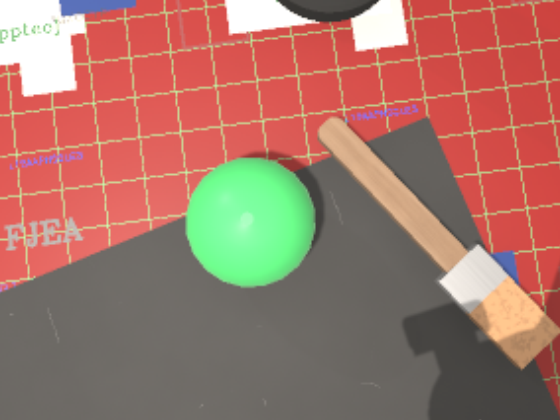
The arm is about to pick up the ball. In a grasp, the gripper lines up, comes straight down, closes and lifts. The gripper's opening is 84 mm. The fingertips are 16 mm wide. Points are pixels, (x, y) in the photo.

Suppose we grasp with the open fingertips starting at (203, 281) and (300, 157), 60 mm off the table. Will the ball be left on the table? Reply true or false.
true
